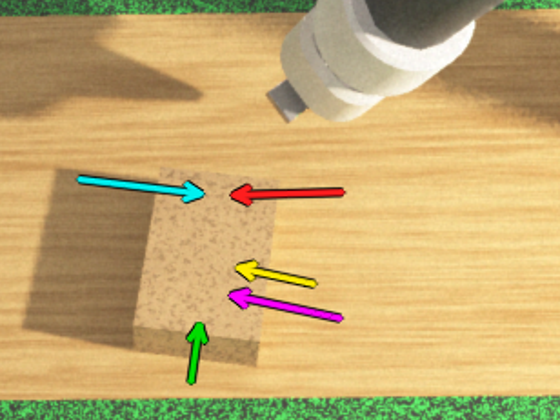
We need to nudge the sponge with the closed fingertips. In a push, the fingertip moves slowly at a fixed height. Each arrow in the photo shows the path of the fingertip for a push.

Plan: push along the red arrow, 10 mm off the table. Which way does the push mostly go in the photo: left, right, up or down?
left

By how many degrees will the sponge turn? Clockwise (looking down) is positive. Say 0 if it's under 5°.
-20
